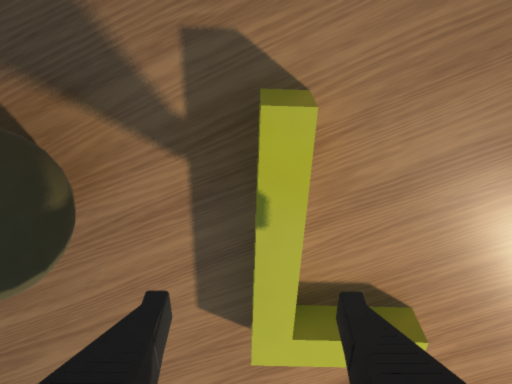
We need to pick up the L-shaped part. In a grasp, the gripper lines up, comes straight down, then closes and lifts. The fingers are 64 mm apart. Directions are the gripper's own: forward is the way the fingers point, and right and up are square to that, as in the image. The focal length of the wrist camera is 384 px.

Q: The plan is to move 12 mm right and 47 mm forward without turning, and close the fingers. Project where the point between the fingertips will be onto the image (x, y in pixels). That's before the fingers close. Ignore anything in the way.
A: (278, 234)

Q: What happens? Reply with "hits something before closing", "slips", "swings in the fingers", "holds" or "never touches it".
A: holds

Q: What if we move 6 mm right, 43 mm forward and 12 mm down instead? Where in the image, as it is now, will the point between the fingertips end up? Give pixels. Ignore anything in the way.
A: (265, 258)

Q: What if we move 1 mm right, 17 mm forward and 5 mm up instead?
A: (256, 265)

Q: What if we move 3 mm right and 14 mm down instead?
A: (260, 329)

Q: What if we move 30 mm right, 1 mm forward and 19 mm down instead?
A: (327, 337)

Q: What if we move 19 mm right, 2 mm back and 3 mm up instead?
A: (303, 302)
